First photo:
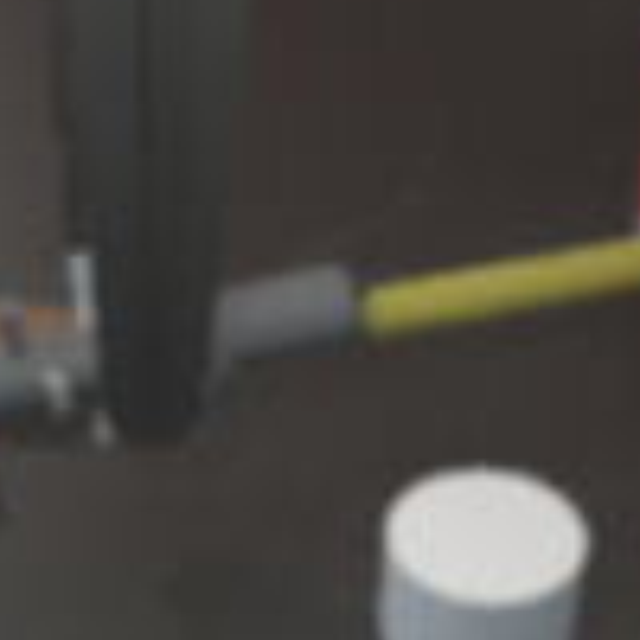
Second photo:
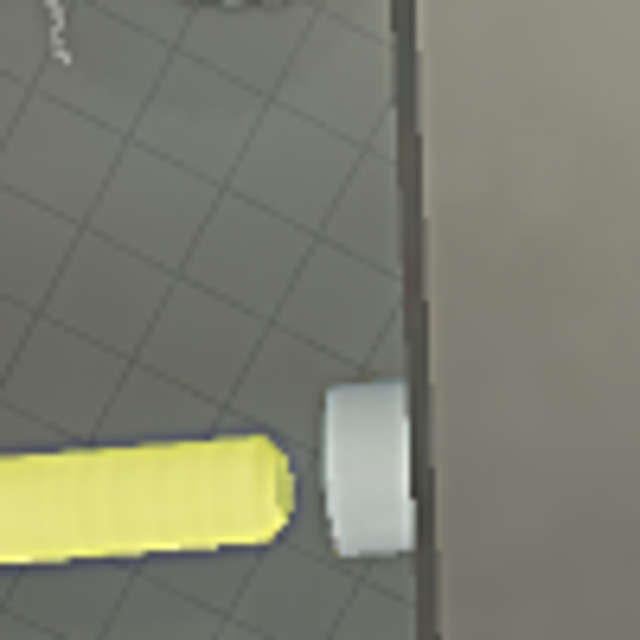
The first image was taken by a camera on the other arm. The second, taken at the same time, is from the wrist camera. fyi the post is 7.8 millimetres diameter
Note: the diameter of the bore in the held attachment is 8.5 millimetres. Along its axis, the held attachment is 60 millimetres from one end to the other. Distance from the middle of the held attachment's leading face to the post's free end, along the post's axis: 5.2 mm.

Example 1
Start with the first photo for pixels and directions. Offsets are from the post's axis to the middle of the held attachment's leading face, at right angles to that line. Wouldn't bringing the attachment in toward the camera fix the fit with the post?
No

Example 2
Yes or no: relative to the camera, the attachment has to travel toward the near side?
No

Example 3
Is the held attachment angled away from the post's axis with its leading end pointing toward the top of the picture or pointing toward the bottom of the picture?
Up

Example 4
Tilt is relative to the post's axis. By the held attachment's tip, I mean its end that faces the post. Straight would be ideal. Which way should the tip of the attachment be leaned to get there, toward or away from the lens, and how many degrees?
Away from the lens, 4°

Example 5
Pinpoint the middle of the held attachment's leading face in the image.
(344, 303)

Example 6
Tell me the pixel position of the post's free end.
(368, 316)

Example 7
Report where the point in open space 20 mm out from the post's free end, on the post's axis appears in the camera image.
(246, 339)

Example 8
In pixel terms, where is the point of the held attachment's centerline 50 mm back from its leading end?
(22, 375)

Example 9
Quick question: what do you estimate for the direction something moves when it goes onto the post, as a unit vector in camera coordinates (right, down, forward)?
[0.97, -0.17, 0.19]

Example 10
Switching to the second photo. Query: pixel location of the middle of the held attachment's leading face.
(334, 470)

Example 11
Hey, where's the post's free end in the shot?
(283, 486)

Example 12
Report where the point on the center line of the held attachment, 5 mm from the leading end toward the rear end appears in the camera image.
(404, 465)

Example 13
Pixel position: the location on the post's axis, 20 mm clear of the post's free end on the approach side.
(548, 464)

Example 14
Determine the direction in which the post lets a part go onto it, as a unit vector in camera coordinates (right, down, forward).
[-1.00, 0.08, -0.02]

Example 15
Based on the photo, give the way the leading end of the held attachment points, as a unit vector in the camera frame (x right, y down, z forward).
[-0.99, 0.07, -0.09]

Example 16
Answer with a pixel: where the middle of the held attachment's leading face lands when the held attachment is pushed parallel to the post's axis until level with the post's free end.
(262, 476)

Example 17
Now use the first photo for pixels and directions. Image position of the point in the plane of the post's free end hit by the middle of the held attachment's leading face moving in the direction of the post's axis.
(376, 297)

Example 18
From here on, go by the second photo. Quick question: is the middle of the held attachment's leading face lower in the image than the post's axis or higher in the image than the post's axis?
Higher
